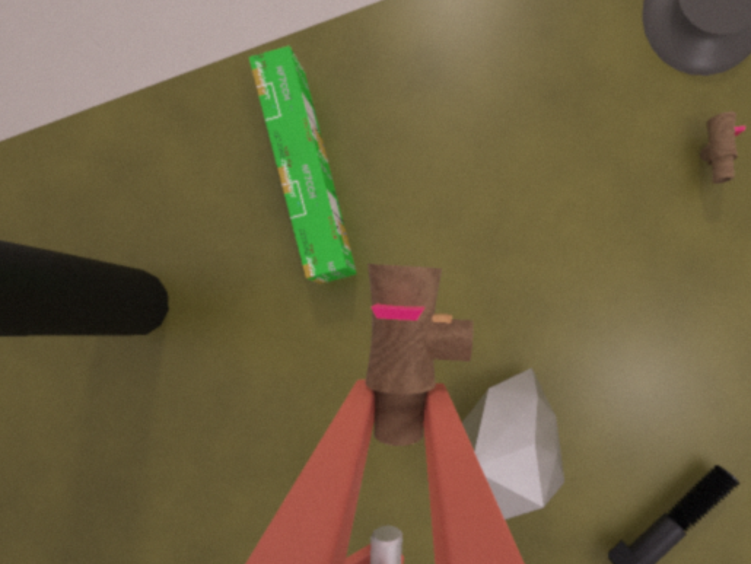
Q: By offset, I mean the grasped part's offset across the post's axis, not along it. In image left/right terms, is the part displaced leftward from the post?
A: No

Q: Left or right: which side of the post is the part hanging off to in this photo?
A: right

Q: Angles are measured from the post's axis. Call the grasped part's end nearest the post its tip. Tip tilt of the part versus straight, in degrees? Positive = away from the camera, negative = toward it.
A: +2°

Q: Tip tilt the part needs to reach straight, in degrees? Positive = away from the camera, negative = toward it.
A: -2°

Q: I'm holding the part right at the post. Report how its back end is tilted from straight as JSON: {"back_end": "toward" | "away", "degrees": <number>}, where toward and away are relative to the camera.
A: {"back_end": "toward", "degrees": 2}
